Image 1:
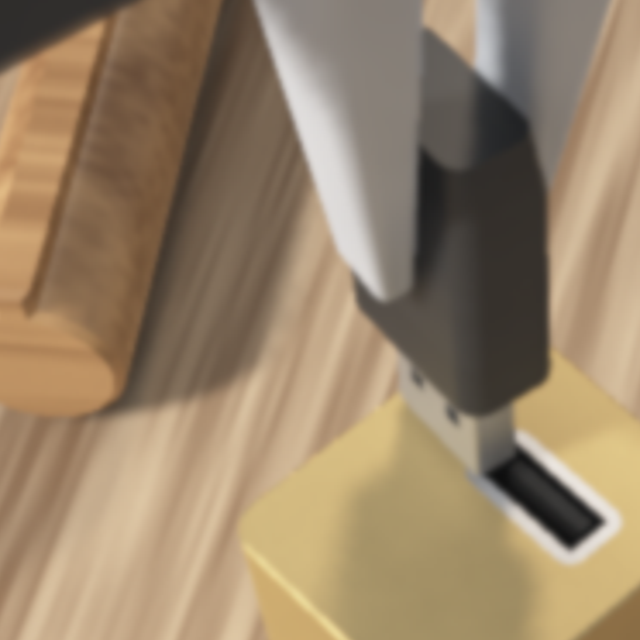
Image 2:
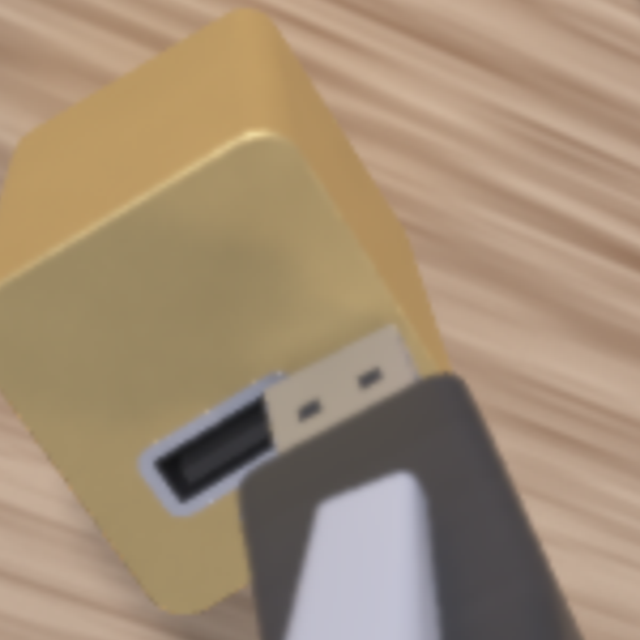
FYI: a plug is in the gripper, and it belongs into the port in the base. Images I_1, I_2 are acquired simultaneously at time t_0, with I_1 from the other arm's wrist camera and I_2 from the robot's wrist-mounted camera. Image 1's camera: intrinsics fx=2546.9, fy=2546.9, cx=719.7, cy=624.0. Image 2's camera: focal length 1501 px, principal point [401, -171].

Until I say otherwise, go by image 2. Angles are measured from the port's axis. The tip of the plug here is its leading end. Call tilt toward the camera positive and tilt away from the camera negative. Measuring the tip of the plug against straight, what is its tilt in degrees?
+4°

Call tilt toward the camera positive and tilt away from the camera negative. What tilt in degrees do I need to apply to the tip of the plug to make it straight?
-4°

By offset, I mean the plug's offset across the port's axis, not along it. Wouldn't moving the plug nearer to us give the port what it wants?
No

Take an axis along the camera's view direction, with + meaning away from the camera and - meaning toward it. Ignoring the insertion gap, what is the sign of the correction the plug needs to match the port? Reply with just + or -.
+

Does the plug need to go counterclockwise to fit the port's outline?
Yes

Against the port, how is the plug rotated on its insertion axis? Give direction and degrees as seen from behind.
Clockwise 6°

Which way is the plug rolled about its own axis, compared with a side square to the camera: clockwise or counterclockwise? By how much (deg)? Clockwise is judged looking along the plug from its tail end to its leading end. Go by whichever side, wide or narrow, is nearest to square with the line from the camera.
9° counterclockwise

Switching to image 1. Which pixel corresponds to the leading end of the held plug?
[458, 425]

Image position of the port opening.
[542, 496]

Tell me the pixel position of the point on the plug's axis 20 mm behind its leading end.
[448, 274]

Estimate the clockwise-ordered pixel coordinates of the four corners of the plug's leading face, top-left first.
[399, 396], [439, 374], [517, 455], [477, 479]

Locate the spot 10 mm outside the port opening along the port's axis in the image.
[536, 433]

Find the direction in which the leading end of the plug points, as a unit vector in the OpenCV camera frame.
[-0.04, 0.57, 0.82]

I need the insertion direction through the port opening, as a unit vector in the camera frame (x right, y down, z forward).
[-0.01, 0.50, 0.86]

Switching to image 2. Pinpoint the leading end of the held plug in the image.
[339, 375]

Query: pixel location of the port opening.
[230, 444]

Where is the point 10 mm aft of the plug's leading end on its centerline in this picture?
[361, 449]

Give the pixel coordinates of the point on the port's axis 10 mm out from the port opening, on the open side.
[234, 518]

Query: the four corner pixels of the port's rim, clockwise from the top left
[150, 461], [279, 383], [309, 427], [181, 505]

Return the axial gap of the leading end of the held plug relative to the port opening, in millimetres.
0.6

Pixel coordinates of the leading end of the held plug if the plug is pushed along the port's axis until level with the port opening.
[338, 371]

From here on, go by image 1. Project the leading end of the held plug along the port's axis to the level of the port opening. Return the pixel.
[458, 429]

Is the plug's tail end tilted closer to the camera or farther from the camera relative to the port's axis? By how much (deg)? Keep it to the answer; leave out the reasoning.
5° farther

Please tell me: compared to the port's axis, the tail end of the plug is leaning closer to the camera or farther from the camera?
farther
